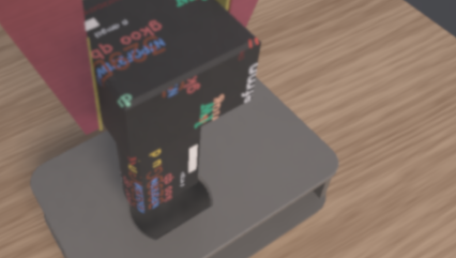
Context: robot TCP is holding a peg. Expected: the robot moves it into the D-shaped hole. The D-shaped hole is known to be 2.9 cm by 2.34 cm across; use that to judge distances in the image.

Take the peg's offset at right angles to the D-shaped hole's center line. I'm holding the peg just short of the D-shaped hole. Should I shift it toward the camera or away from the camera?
I should shift it toward the camera.
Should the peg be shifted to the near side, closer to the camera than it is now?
Yes
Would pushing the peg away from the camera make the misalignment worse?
Yes
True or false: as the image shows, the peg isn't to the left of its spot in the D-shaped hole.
False
